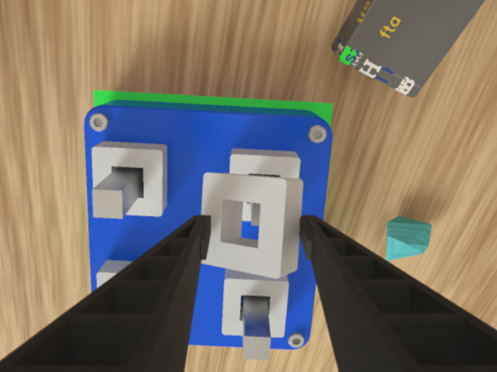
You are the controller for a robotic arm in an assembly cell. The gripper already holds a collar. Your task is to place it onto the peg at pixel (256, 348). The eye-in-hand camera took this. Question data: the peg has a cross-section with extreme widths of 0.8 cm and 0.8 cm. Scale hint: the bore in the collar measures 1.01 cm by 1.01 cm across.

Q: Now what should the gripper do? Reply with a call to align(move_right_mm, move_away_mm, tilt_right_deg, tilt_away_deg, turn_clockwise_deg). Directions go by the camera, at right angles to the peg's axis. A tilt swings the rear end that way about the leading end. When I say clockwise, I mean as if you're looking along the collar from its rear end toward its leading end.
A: align(-3.1, 44.6, 29, 18, 3)

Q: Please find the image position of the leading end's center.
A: (259, 220)

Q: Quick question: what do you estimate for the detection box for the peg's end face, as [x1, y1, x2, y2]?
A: [242, 336, 270, 360]

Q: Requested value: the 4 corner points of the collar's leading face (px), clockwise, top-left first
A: (225, 173), (304, 179), (297, 271), (220, 256)

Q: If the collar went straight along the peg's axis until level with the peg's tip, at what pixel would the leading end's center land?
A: (258, 206)
